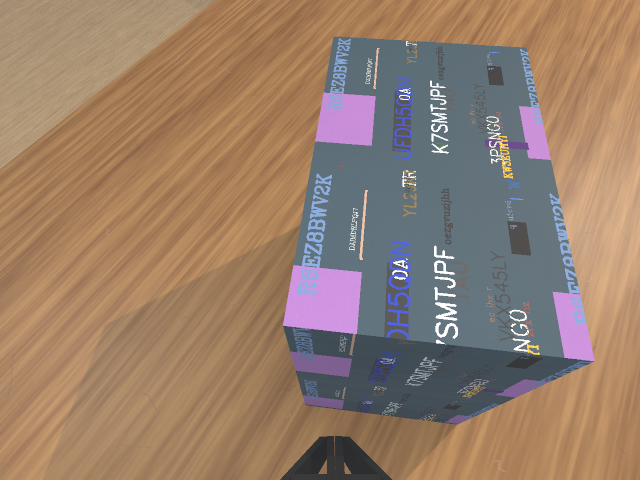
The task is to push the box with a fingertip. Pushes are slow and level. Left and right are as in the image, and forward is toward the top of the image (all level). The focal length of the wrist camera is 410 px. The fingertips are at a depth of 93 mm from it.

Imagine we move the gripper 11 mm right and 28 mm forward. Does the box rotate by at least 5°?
No.

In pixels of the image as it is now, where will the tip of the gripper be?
[376, 326]

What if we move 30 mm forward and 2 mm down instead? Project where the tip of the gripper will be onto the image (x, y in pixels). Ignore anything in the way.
[332, 322]

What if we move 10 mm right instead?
[378, 447]

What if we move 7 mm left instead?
[301, 447]

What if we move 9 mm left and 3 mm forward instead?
[293, 434]

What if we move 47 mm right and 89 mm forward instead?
[470, 151]

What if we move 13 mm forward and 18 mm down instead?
[332, 401]

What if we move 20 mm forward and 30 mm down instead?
[332, 384]
